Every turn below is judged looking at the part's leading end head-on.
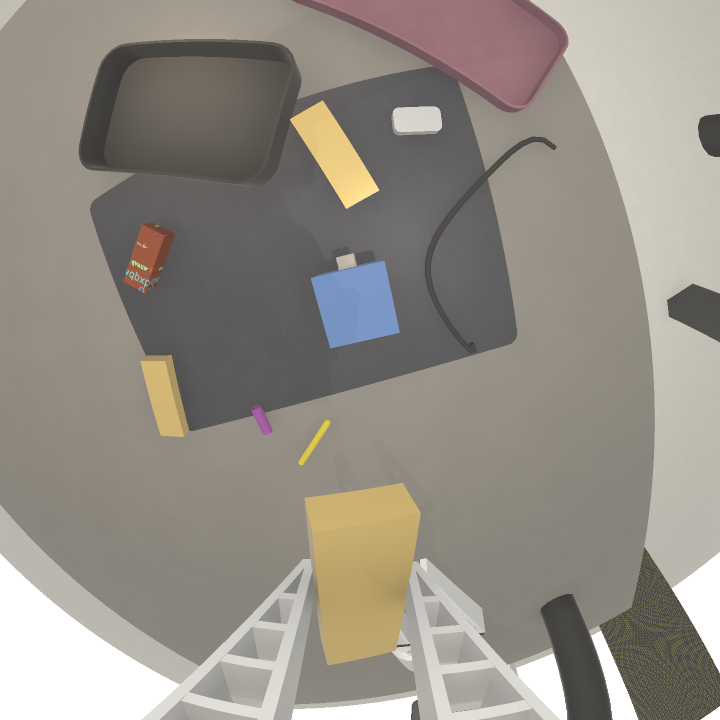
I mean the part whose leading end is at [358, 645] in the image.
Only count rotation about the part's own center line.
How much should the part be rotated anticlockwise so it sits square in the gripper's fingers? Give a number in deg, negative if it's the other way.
16
